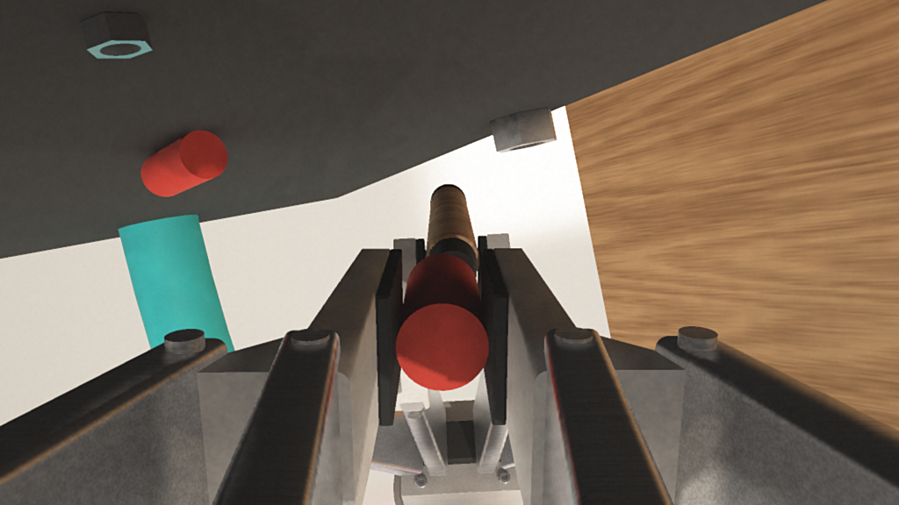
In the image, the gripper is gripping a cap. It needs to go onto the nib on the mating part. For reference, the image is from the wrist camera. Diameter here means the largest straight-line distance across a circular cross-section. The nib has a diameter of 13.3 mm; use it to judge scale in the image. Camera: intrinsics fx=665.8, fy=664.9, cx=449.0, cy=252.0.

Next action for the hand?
Move the cap 2.8 mm to the right. Then slide it straight on.
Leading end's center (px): (442, 288)
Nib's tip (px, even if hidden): (453, 282)
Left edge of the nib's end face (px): (445, 283)
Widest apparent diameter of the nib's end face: 17 px
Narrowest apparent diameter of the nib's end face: 16 px
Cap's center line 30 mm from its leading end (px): (442, 332)
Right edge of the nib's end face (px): (462, 282)
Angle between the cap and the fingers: 0.0°
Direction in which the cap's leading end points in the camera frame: [-0.01, -0.23, 0.97]
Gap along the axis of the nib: 4.6 mm
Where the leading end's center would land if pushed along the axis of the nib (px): (442, 282)
